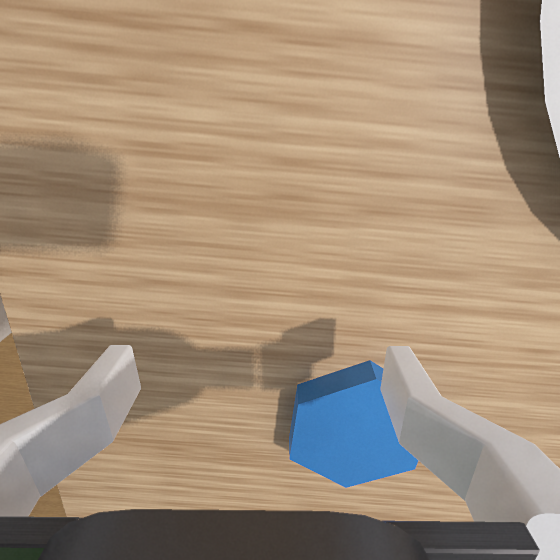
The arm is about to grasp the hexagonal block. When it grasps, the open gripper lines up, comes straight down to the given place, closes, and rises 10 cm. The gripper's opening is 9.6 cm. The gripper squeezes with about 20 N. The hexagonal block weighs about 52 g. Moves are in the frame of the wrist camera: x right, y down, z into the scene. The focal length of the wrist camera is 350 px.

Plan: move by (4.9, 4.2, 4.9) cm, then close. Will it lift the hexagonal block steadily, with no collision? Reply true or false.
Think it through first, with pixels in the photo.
Open fingertips: (266, 424) and (449, 425)
Their height above the table: 0.8 cm
Way in: clear.
The fingers overlap it by 0.6 cm from their tips.
Width at the pads: 7.0 cm
Once gripped, the pads press on it about 5° from head-on.
Weight: about 52 g
Center of mass: (357, 427), 0.3 cm horizontally from the middle of where it's gripped
The pads can hold that.
Answer: true
